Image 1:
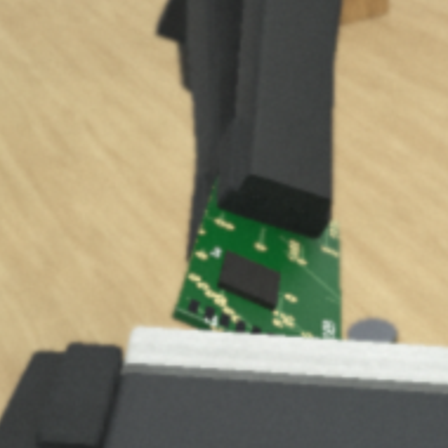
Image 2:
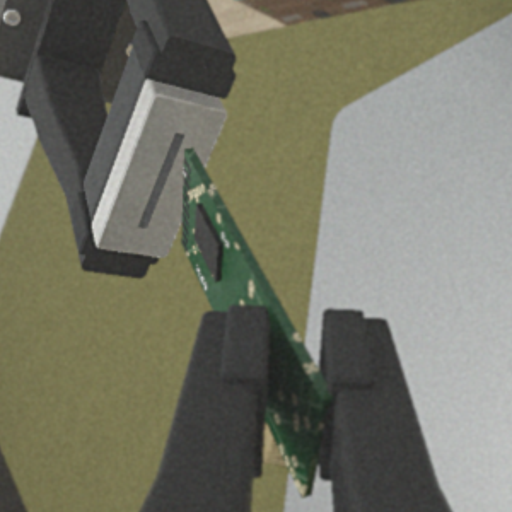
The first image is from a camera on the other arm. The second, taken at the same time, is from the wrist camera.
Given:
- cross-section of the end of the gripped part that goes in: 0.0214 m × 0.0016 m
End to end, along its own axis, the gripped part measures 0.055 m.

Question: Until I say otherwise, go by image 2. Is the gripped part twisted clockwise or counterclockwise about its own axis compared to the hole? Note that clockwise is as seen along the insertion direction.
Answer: Counterclockwise
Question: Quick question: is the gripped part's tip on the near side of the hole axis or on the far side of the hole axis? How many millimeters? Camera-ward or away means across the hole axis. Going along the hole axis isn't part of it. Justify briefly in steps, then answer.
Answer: Image 2: tip at (186, 197), hole at (160, 182)
Image 1: tip at (257, 349), hole at (291, 393)
Let g be the gap along the axis, d the offset away from image 2's camera, and s the offset to the right in image 2
s ≈ 3.5 mm
In image 2 it looks 4.0 mm out along the axis: 0.57 g + 0.82 d - 0.02 s = 4.0
In image 1 it looks 5.0 mm out along the axis: 0.58 g - 0.53 d - 0.62 s = 5.0
Solving: g = 10.3 mm, d = -2.2 mm
=> 2.2 mm to the near side
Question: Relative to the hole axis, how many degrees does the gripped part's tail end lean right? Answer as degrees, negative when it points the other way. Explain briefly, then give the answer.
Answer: Tip at (186, 197)
50 mm back along its center line: (302, 421)
If it were straight, that would be at (268, 411)
The difference has a component of 28.9 px right
At about 7.69 px/mm, that's 28.9 / 7.69 = 3.8 mm
Its tail end leans asin(3.8 / 50) = 4° that way, so its tip points left
=> 4
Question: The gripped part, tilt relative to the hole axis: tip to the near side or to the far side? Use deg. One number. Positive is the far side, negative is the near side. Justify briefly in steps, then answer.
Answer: Tip at (186, 197)
50 mm back along its center line: (302, 421)
If it were straight, that would be at (268, 411)
The difference has a component of 24.4 px to the far side
At about 4.83 px/mm, that's 24.4 / 4.83 = 5.1 mm
Its tail end leans asin(5.1 / 50) = 6° that way, so its tip points to the near side
=> -6
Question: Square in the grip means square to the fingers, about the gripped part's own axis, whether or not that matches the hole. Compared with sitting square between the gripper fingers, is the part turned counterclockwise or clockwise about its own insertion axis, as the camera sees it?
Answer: Clockwise
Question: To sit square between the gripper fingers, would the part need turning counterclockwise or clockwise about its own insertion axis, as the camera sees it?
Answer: Counterclockwise
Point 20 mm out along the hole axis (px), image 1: (292, 298)
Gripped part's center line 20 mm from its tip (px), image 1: (266, 282)
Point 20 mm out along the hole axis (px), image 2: (182, 245)
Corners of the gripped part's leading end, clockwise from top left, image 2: (183, 148), (192, 147), (189, 241), (180, 243)
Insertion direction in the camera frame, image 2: [-0.31, -0.53, 0.79]
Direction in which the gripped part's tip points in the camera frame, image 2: [-0.40, -0.57, 0.71]
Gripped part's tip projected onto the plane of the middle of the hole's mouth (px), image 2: (174, 166)
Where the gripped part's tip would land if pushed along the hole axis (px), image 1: (254, 402)
